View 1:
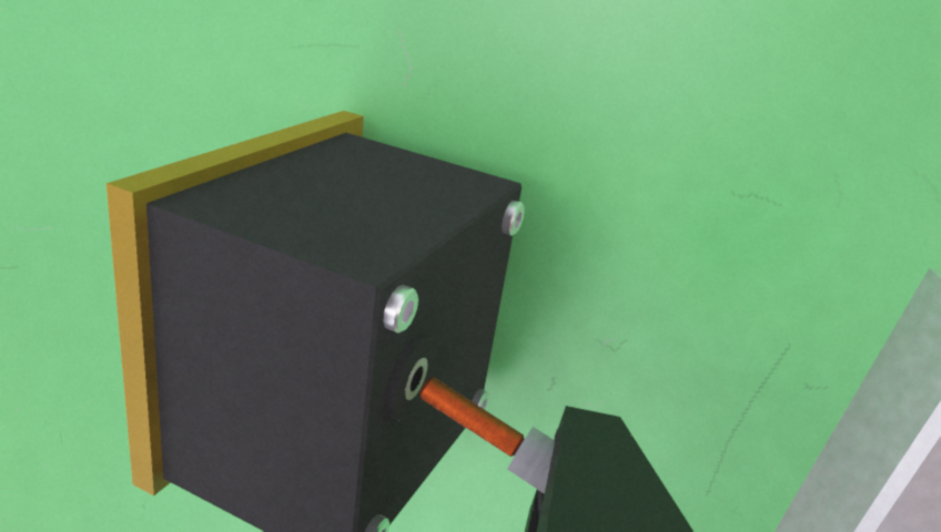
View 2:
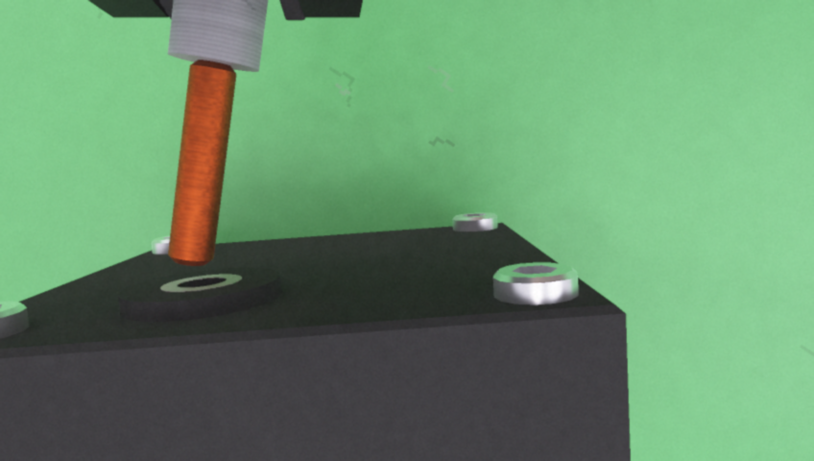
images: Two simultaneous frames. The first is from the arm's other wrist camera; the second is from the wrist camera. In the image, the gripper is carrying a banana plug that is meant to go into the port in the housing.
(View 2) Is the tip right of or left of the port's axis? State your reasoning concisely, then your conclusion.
Tip at (190, 262), port at (202, 282)
Gap along the axis ≈ 2.2 mm
Pushed straight in, it lands at (193, 286)
Its miss has a component of 9.3 px left
Scale that way ≈ 11.38 px/mm
Offset = 9.3 / 11.38 = 0.8 mm
=> Left
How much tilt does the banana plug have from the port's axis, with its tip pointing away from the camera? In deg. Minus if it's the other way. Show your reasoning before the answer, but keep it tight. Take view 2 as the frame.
If it were straight, the banana plug would be seen about 82° from end-on
It's seen about 77° from end-on
Its rear end leans 82 - 77 = 5° closer to the camera, so its tip points farther from the camera
=> 5
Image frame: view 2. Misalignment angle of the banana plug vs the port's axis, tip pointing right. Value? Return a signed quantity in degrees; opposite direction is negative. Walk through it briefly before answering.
Tip at (190, 262)
20 mm back along its center line: (217, 39)
If it were straight, that would be at (163, 37)
The difference has a component of 52.3 px right
At about 12.02 px/mm, that's 52.3 / 12.02 = 4.4 mm
Its rear end leans asin(4.4 / 20) = 13° that way, so its tip points left
=> -13
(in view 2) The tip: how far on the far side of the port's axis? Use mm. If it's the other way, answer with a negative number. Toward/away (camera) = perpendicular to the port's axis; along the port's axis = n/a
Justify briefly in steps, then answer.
View 2: tip at (190, 262), port at (202, 282)
View 1: tip at (424, 385), port at (416, 378)
Let g be the gap along the axis, d the offset away from view 2's camera, and s the offset to the right in view 2
s ≈ -0.8 mm
In view 2 it looks 2.0 mm out along the axis: 0.98 g + 0.17 d = 2.0
In view 1 it looks 0.6 mm across the axis (down is positive): -0.85 d + 0.53 s = 0.6
Solving: g = 2.2 mm, d = -1.2 mm
=> -1.2
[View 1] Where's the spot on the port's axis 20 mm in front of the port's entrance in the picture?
(529, 424)
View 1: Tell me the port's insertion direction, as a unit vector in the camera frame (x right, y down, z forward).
[-0.90, -0.30, 0.32]
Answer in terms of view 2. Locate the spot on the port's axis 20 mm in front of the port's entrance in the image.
(177, 65)
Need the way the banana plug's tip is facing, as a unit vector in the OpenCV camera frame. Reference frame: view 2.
[-0.16, 0.98, 0.12]
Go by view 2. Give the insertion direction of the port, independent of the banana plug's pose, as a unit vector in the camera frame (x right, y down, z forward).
[0.07, 0.99, 0.12]
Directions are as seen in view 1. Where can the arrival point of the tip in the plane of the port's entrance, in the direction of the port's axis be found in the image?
(412, 380)
